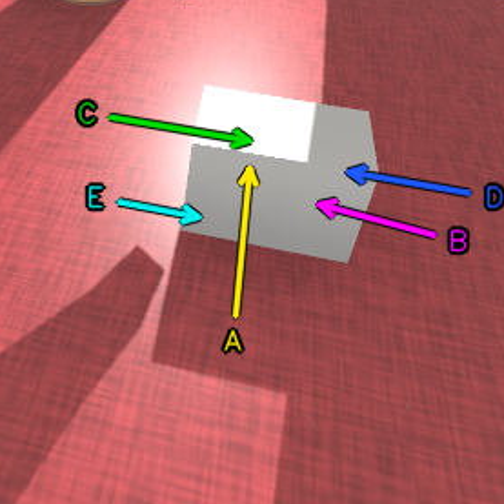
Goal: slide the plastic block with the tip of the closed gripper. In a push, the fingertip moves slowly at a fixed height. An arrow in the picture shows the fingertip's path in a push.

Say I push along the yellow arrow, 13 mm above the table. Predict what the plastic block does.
It slides, and turns clockwise by about 60° (seen from above).
